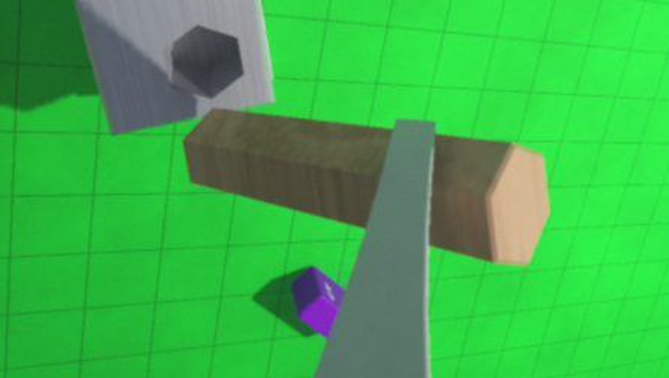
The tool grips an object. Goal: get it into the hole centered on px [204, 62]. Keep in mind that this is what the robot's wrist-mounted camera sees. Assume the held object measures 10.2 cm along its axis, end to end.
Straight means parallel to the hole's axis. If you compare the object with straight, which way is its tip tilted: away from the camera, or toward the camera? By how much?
Away from the camera, 16.6 degrees

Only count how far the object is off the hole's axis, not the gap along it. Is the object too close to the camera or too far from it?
Too far

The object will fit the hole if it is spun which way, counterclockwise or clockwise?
counterclockwise

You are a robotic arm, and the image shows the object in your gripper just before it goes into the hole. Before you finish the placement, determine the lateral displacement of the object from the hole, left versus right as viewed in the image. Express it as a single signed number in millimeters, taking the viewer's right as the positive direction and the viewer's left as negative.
+2.2 mm

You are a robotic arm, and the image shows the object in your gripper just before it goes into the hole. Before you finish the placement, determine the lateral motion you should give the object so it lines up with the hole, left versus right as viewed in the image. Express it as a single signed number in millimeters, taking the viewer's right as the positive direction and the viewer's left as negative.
-2.2 mm

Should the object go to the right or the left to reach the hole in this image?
The left

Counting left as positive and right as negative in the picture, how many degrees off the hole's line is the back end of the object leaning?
-31.2°
